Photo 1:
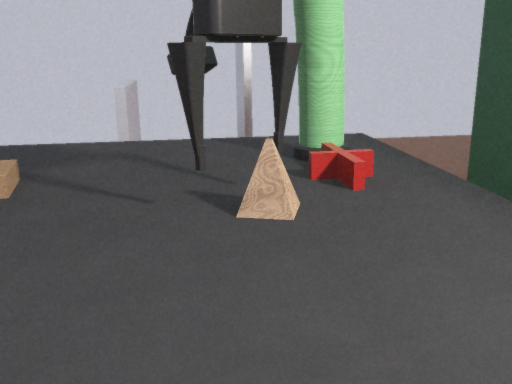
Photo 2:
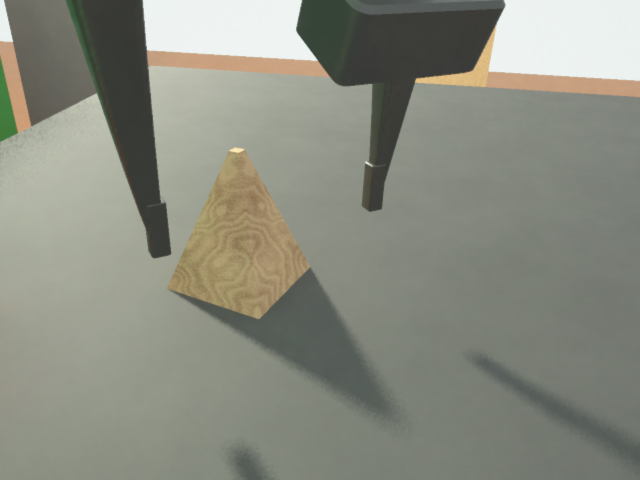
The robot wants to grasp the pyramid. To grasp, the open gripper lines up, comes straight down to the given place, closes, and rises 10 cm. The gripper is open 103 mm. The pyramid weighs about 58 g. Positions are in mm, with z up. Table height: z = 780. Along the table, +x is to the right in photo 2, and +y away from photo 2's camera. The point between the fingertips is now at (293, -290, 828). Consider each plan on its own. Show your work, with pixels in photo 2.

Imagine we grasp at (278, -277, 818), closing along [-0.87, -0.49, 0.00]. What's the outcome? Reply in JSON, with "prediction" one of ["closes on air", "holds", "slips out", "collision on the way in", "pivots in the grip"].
Open fingertips: (147, 255) and (336, 215)
Their height above the table: 38 mm
Way in: clear.
The fingers overlap it by 13 mm from their tips.
They meet a corner or a slope.
That's too steep for friction to hold.
Answer: {"prediction": "slips out"}

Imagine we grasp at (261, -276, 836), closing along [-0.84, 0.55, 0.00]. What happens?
Open fingertips: (143, 174) and (298, 227)
Their height above the table: 56 mm
Way in: clear.
Between the pads: nothing. They close 6 mm to the side of it.
Answer: The fingers miss it, and close on air.
